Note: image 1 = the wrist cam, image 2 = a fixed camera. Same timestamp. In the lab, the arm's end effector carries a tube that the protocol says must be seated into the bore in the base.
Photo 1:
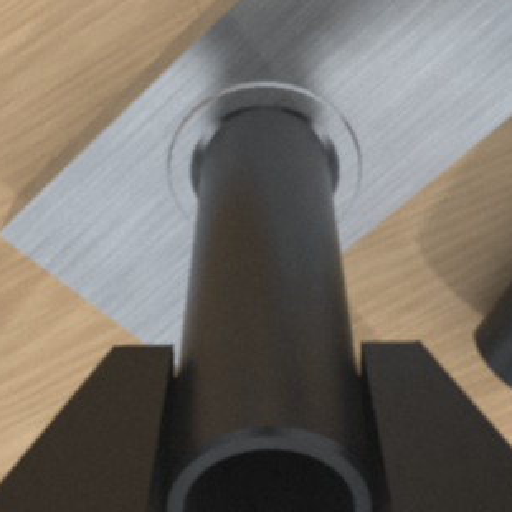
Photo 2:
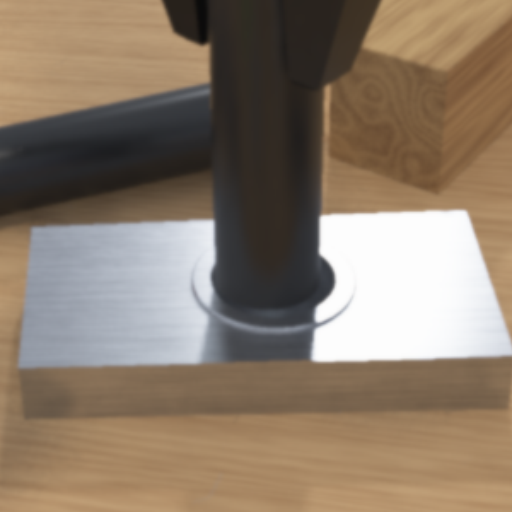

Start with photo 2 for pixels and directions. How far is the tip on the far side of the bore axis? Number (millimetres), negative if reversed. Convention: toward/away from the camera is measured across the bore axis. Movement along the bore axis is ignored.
-1.3

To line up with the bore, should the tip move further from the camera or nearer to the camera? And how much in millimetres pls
Further, 1.3 mm

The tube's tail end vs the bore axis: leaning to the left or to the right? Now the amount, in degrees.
0°
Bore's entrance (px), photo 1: (264, 172)
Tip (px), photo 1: (265, 166)
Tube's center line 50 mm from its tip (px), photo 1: (267, 362)
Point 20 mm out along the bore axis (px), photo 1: (265, 235)
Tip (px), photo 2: (267, 276)
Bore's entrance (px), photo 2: (273, 277)
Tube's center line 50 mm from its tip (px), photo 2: (267, 67)
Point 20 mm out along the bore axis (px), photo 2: (273, 198)
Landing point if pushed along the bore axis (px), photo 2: (267, 280)
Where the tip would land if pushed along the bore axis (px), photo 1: (265, 163)
